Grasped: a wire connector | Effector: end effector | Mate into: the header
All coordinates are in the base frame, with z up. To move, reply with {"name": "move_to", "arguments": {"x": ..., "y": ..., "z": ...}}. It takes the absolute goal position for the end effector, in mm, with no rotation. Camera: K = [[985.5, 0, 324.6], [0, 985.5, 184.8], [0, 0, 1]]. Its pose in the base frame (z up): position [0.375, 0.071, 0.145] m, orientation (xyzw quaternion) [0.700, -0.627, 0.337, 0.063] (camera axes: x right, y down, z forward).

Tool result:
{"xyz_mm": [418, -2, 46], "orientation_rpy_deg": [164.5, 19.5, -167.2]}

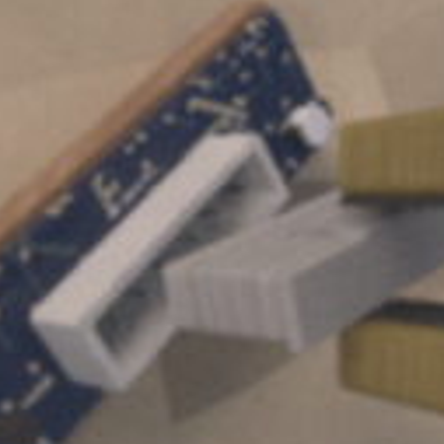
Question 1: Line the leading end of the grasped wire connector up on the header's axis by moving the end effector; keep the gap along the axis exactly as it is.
{"name": "move_to", "arguments": {"x": 416, "y": 2, "z": 47}}
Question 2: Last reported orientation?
[164.5, 19.5, -167.2]
